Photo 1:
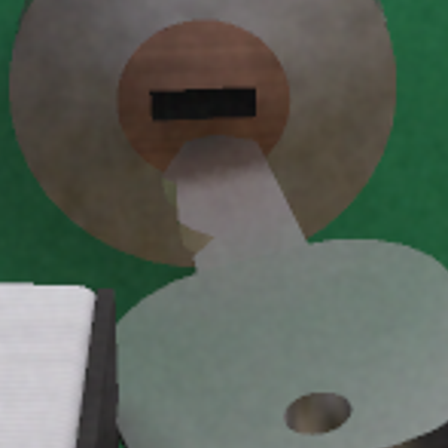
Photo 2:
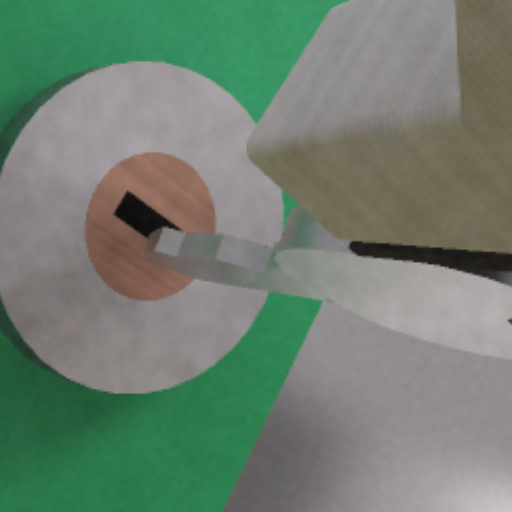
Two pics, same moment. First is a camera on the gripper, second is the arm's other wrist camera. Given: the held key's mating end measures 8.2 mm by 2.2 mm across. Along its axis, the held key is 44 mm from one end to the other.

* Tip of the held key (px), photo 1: [203, 150]
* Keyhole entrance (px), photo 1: [203, 103]
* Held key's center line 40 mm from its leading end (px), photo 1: [324, 441]
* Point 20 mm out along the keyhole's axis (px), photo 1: [207, 239]
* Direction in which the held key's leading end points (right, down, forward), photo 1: [-0.19, -0.62, 0.76]
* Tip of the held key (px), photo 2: [154, 250]
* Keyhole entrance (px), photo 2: [153, 226]
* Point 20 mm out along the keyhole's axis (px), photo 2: [281, 238]
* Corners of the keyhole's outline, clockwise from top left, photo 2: [127, 190], [192, 237], [179, 261], [112, 214]
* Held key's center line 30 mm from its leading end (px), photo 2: [426, 288]
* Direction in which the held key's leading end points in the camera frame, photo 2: [-0.78, -0.02, 0.62]
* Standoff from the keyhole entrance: 3 mm
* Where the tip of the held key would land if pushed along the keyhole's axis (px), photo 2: [138, 248]
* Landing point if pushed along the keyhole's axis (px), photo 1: [202, 132]
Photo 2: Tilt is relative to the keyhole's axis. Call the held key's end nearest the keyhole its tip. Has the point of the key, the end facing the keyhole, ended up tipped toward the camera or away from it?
Toward the camera
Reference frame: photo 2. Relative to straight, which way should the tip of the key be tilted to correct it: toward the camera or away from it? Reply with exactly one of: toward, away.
away
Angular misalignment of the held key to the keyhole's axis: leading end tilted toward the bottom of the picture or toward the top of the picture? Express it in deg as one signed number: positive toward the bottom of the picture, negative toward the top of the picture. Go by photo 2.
0
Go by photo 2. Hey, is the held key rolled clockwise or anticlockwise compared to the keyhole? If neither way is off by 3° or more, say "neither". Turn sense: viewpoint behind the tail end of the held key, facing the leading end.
Anticlockwise
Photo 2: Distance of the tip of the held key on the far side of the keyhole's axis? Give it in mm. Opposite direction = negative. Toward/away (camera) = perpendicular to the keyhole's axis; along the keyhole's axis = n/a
-1
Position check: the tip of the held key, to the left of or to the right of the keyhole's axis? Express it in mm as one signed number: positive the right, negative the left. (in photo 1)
0
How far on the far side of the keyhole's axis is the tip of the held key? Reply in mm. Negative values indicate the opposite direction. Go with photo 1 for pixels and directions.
3
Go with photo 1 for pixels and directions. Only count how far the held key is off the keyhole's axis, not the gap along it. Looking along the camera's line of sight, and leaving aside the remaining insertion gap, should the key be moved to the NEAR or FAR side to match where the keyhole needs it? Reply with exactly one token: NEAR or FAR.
NEAR
